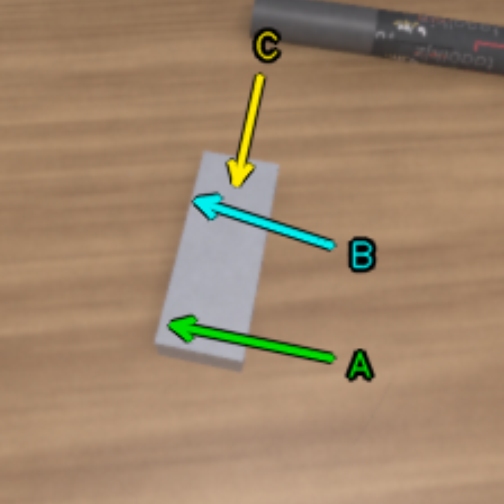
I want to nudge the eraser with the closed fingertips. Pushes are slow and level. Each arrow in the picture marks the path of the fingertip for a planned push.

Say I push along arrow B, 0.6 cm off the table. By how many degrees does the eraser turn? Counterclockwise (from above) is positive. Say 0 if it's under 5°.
45
